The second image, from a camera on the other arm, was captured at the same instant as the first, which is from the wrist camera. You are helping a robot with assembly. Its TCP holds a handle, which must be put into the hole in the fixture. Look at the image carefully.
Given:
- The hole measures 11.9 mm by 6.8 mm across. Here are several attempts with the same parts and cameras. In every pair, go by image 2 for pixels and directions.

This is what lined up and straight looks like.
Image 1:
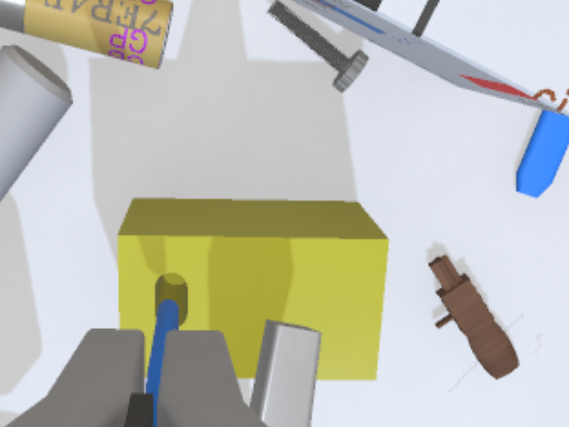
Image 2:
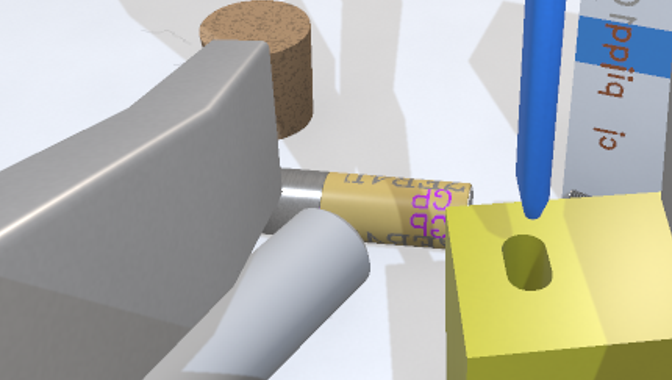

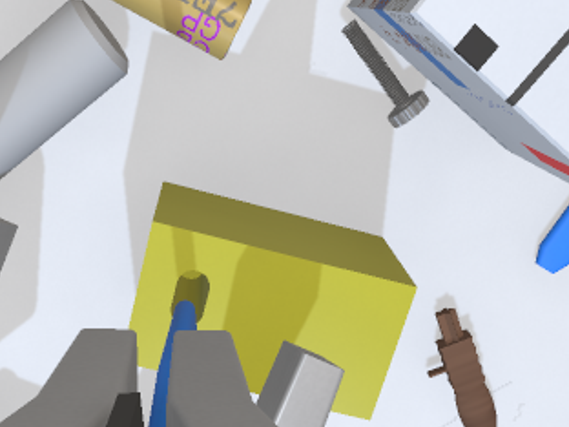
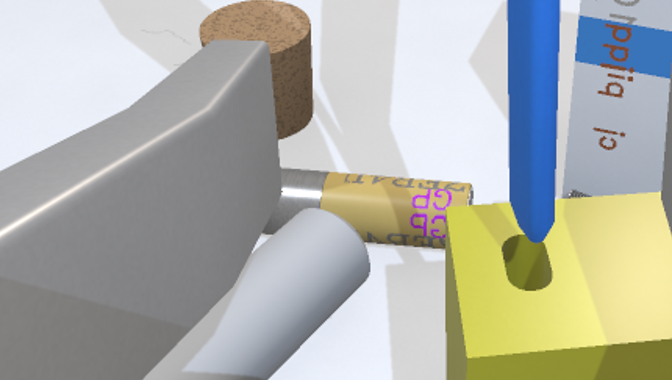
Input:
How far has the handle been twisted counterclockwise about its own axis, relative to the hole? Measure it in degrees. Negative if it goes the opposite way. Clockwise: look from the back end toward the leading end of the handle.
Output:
19
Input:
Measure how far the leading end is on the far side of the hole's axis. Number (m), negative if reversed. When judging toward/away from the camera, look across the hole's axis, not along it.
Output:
-0.0014
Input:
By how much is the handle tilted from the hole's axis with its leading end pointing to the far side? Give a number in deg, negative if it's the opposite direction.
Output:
0
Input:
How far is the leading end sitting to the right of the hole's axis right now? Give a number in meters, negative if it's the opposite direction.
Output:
0.0003
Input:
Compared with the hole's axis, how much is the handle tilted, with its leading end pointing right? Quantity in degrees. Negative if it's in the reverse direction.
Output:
3
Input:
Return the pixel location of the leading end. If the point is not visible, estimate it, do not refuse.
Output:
(531, 230)
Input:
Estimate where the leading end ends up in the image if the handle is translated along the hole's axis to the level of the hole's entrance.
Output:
(528, 268)

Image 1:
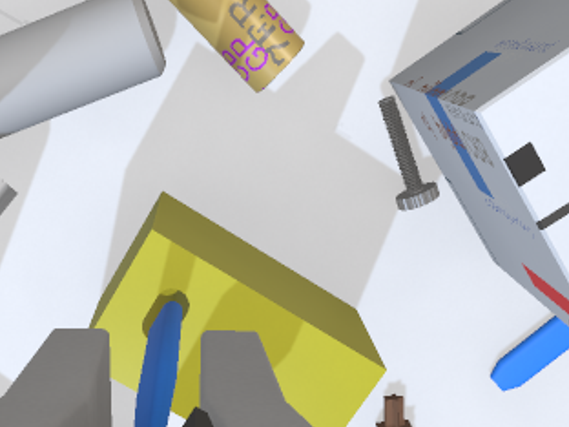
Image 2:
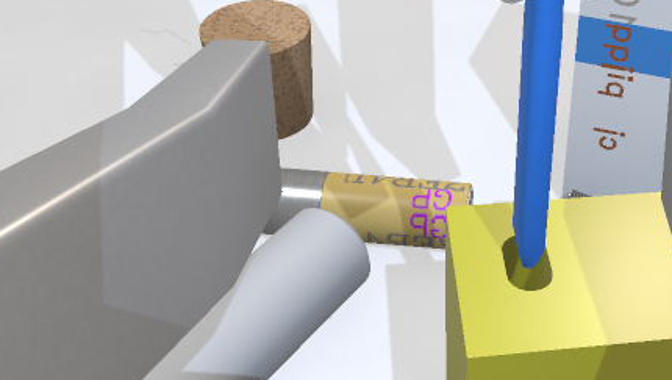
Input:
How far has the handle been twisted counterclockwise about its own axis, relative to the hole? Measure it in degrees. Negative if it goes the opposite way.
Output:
0
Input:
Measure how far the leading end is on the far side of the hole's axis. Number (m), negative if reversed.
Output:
0.0004
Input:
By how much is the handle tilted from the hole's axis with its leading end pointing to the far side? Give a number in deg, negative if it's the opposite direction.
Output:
0
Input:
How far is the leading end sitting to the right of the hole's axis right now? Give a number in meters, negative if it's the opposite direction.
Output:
0.0000
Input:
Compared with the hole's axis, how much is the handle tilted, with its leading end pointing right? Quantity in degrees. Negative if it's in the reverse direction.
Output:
0
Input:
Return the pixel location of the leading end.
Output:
(527, 255)
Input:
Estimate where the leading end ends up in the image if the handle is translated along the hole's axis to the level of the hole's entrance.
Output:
(526, 259)

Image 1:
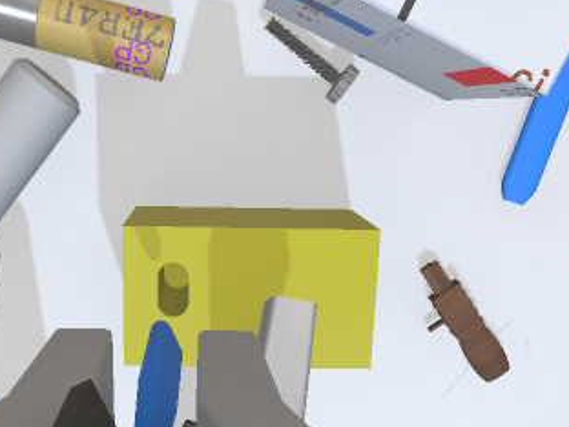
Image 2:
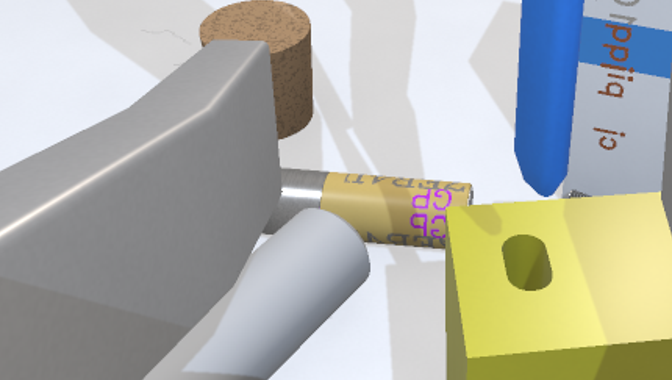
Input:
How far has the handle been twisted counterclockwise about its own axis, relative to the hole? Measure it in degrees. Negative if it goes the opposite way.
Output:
26
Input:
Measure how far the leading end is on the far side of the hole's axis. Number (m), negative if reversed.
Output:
-0.0057
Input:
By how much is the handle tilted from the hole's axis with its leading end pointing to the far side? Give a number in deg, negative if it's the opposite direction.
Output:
0
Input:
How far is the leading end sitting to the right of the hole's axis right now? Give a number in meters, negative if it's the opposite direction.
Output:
0.0009
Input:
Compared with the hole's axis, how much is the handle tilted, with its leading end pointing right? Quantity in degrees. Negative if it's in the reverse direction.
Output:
0
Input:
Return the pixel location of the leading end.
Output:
(538, 184)
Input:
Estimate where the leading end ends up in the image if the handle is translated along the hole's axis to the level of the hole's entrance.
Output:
(530, 290)

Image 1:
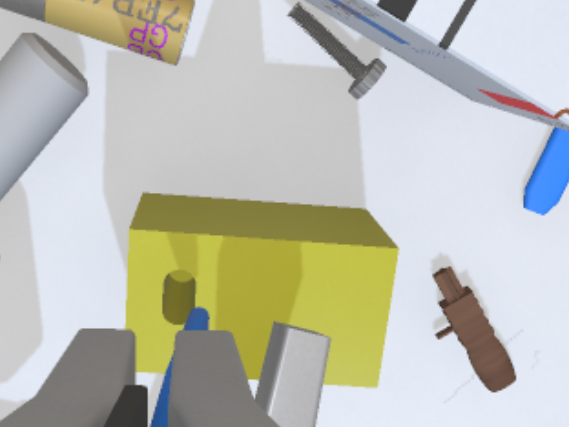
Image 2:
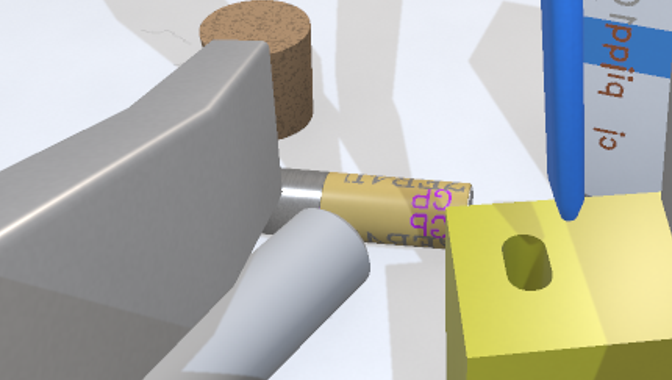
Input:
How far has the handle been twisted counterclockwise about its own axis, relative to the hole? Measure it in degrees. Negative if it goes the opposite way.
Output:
3
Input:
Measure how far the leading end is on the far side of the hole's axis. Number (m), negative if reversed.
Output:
-0.0006
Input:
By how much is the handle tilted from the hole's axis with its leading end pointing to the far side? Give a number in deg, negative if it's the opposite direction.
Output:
0
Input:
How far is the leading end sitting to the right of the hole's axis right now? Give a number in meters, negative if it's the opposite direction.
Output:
0.0050
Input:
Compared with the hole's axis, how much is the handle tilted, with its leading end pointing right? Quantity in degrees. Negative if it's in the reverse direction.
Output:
5
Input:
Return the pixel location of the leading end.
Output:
(566, 208)
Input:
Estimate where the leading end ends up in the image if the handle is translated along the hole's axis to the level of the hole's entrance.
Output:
(560, 267)

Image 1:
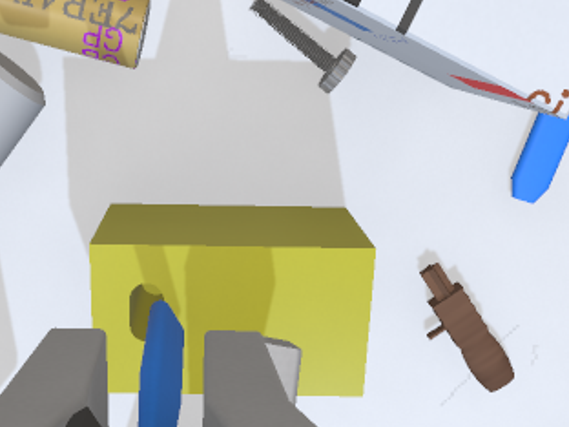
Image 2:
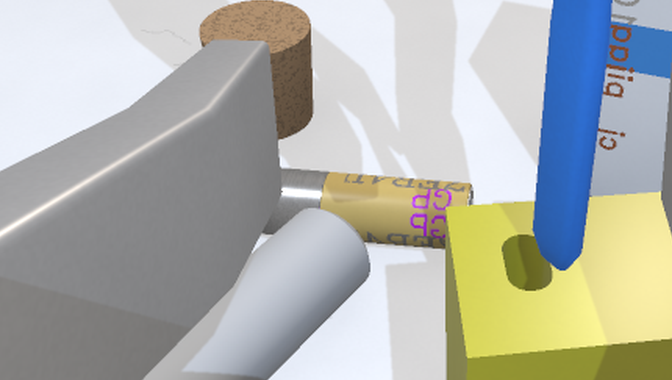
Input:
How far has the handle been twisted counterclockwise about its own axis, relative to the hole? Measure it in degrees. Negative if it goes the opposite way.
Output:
31
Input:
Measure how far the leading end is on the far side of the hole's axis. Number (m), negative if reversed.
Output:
0.0007
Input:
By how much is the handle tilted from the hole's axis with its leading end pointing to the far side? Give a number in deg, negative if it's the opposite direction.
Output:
0
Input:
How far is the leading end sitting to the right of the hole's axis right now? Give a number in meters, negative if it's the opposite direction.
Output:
0.0041
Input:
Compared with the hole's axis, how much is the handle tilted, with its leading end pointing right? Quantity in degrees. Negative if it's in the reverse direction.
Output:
-1
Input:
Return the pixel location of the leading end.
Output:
(555, 259)
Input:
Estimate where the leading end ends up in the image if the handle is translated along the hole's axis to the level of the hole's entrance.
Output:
(554, 260)
